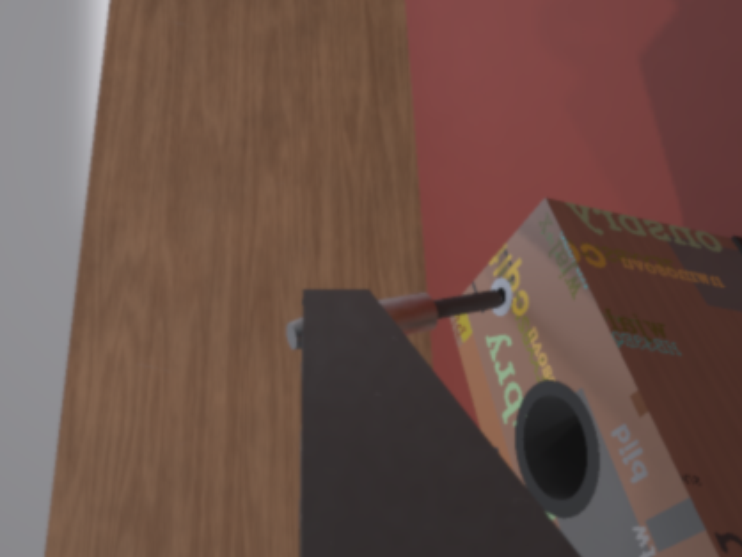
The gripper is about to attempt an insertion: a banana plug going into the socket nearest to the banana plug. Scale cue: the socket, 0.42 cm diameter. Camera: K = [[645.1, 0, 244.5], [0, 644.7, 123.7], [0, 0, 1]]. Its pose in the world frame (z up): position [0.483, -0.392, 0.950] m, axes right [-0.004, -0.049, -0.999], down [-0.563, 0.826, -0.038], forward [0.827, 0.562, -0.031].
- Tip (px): [497, 298]
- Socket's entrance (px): [500, 296]
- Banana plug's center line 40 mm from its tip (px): [331, 328]
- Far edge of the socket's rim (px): [495, 295]
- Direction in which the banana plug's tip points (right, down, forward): [0.95, -0.07, 0.31]
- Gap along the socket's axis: 1.5 mm
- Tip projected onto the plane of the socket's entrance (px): [503, 299]

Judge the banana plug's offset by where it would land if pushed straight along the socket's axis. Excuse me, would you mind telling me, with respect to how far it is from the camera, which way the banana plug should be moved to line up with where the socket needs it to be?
Farther from the camera

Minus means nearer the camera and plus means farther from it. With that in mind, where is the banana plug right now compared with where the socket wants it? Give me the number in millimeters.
-1.2 mm

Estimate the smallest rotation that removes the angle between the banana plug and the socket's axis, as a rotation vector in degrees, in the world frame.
[8, 15, 4]

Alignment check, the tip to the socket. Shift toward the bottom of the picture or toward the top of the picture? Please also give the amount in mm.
Up, 0.4 mm

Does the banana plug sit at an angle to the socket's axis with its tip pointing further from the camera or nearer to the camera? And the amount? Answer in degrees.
Further, 5°

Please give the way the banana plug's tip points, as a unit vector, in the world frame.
[0.29, 0.07, -0.95]

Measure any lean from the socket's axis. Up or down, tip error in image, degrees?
Up 17°

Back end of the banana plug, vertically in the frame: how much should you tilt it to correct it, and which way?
17°, up

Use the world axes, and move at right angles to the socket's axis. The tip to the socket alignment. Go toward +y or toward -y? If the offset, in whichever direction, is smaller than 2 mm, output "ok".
ok

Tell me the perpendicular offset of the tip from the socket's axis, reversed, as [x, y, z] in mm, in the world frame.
[1.2, 0.5, 0.2]

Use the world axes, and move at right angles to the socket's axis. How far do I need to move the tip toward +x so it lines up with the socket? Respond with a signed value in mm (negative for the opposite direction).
1.2
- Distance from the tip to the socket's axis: 1.3 mm
